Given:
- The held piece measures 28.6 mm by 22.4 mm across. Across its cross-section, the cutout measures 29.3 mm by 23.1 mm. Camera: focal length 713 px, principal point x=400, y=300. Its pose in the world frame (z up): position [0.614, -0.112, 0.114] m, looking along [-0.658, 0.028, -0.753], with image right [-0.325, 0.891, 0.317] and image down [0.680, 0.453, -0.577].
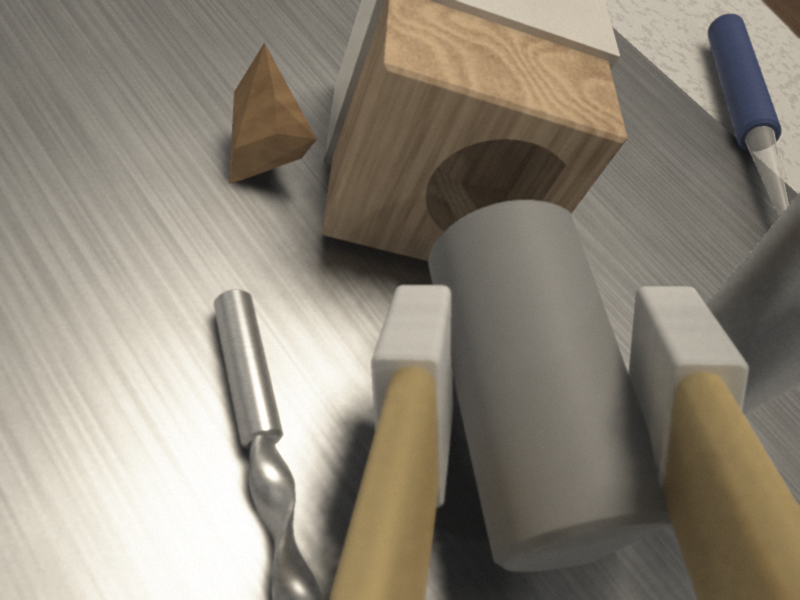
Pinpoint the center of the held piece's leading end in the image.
x=501, y=244

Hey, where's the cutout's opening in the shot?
x=498, y=197

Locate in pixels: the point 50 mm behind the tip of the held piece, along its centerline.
x=578, y=509

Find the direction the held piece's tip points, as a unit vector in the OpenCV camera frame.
[-0.16, -0.85, 0.51]

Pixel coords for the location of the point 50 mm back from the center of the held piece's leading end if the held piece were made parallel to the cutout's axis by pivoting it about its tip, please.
x=520, y=499

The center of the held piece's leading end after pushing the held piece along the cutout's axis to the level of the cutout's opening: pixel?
x=498, y=197

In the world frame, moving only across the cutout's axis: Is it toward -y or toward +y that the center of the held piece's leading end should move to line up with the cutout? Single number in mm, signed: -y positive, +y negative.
0.0

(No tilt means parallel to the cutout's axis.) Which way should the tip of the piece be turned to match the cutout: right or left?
Right

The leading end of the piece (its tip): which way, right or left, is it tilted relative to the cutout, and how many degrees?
Left, 10°

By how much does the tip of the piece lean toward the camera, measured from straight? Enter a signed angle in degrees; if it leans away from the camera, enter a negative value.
9°

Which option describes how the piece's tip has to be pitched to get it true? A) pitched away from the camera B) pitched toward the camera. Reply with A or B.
A

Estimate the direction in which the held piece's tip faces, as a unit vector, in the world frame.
[-0.86, -0.51, 0.05]

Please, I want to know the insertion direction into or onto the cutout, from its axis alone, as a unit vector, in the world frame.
[-0.95, -0.31, 0.00]

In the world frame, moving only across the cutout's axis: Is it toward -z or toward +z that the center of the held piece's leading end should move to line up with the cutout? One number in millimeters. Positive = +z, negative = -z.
0.1

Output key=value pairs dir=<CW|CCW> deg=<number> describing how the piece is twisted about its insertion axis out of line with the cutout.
dir=CCW deg=2

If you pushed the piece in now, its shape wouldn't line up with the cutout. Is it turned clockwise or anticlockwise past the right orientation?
It's turned anticlockwise past it.

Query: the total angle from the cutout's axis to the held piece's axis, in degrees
13°
